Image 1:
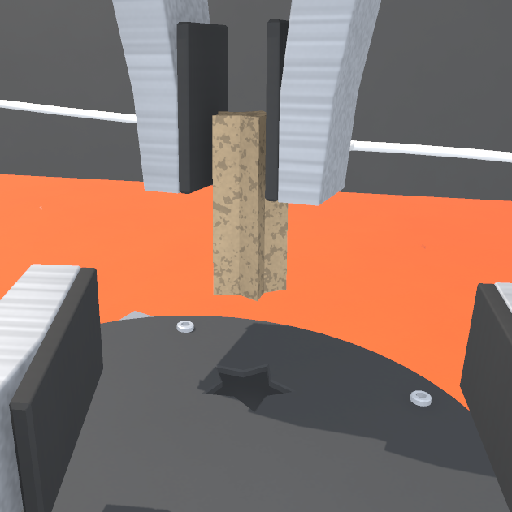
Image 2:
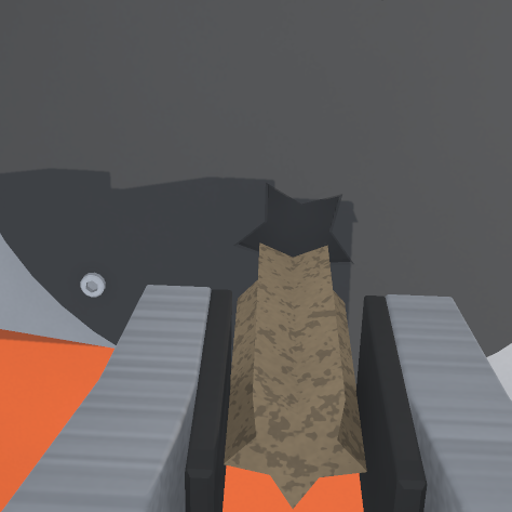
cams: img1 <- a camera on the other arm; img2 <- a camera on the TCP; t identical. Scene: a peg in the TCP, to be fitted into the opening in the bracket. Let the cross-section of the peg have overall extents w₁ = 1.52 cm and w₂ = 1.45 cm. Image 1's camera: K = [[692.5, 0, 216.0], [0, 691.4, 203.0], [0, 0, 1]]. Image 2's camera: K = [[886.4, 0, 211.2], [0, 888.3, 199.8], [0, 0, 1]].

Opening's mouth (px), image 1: (247, 384)
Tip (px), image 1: (247, 288)
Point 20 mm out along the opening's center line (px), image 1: (252, 299)
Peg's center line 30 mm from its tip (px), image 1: (248, 143)
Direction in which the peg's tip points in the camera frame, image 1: [0.00, 0.98, 0.21]
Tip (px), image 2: (291, 285)
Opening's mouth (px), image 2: (296, 236)
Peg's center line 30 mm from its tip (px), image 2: (295, 415)
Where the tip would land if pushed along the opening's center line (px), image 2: (299, 224)
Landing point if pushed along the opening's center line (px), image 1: (241, 388)

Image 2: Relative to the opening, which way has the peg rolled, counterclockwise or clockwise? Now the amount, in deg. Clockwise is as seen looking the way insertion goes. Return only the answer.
Counterclockwise, 5.5°

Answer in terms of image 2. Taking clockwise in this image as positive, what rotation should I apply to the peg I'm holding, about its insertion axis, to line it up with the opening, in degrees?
+5.5°

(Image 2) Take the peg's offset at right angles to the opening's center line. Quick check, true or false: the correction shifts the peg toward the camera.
False

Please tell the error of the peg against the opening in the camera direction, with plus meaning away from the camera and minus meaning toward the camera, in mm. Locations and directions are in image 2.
-2.3 mm

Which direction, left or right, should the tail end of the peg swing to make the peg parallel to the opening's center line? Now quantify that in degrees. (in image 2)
Left, 4.2°

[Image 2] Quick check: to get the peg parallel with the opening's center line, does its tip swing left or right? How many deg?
Right, 4.2°

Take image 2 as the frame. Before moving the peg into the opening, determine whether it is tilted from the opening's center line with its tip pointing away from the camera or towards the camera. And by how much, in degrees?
Towards, 2.5°

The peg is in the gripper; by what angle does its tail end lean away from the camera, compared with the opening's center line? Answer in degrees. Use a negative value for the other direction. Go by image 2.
2.5

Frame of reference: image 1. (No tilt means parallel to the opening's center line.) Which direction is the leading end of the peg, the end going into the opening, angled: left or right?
right

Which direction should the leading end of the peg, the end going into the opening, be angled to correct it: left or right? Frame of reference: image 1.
left
